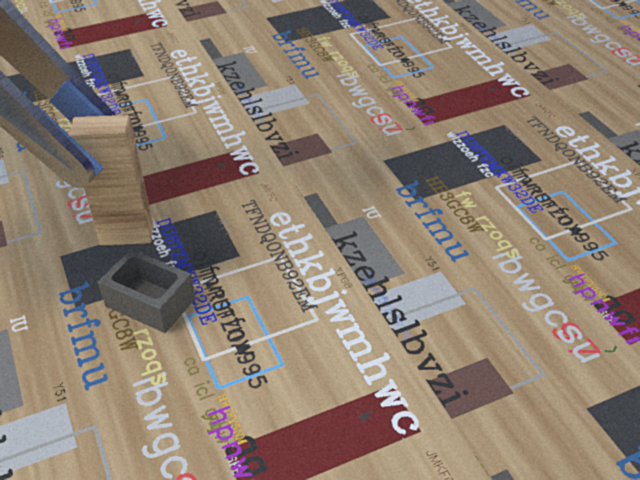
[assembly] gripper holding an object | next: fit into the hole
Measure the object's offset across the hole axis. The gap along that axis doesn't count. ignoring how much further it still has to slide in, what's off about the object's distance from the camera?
it's too far
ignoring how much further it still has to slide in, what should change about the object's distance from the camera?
make it closer
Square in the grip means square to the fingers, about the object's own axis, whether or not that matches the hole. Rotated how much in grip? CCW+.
+25.4°
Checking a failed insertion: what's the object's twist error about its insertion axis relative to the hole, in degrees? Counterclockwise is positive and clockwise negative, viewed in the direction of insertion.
31.6°
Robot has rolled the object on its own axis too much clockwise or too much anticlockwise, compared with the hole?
anticlockwise
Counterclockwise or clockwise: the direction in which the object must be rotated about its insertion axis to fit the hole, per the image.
clockwise
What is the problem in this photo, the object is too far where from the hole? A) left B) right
A
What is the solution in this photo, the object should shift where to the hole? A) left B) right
B
